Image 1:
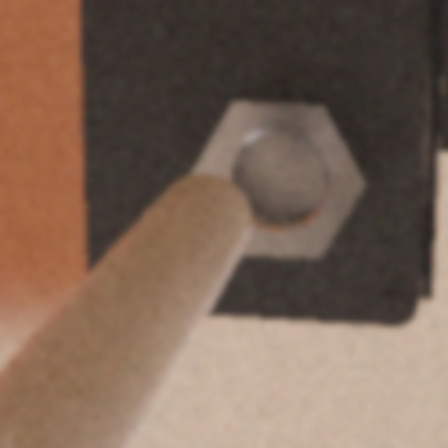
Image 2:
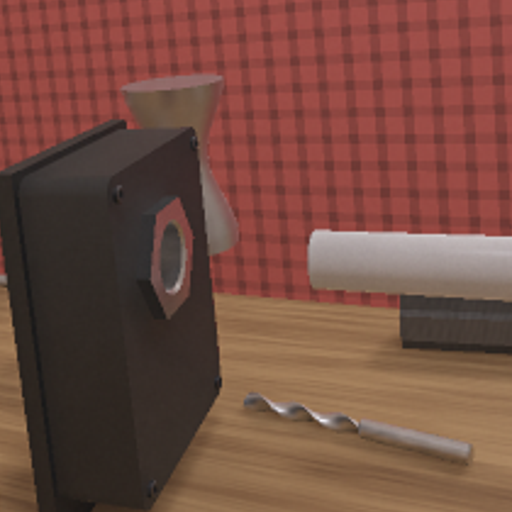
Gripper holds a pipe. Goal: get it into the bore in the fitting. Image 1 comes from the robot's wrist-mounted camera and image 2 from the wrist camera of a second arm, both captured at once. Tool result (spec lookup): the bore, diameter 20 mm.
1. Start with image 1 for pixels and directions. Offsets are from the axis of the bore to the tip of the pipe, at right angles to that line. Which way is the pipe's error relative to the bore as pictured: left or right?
Left
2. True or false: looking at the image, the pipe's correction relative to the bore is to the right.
True
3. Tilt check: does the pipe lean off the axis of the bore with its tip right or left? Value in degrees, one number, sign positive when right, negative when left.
-3
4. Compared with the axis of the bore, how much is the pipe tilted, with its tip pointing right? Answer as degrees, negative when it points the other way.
-3
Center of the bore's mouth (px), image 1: (277, 180)
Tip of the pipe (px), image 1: (205, 220)
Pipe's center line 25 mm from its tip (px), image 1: (176, 259)
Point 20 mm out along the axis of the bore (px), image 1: (260, 202)
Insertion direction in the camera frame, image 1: [0.19, -0.23, 0.95]
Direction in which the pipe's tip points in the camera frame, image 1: [0.15, -0.23, 0.96]
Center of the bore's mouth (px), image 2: (173, 256)
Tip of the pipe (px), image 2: (315, 259)
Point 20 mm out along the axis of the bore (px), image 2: (237, 258)
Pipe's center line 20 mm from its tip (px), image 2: (386, 262)
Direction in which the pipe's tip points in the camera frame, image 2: [-0.90, 0.04, 0.43]
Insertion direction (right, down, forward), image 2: [-0.92, 0.05, 0.39]
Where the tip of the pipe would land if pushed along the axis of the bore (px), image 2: (180, 255)
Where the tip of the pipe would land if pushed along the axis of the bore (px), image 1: (249, 171)
